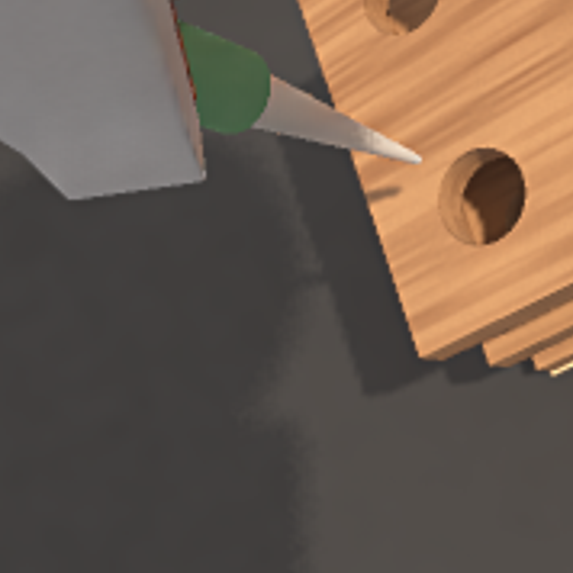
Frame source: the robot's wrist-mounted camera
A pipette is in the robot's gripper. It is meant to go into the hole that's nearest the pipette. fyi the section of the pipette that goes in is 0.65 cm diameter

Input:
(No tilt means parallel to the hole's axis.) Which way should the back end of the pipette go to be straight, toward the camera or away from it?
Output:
Away from the camera, by 2.8°.
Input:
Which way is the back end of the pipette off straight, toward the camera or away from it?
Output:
Toward the camera, by 2.8°.
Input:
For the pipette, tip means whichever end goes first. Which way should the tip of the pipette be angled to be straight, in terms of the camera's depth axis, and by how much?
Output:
Toward the camera, 2.8°
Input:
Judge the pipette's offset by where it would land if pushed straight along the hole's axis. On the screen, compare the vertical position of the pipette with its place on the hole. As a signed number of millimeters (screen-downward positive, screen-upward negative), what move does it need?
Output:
+1.7 mm
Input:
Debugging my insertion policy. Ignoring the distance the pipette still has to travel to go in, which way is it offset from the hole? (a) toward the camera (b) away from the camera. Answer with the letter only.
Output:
b
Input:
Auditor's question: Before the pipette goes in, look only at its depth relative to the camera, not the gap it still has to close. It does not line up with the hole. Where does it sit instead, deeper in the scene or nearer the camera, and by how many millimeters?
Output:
Deeper in the scene, 4.2 mm
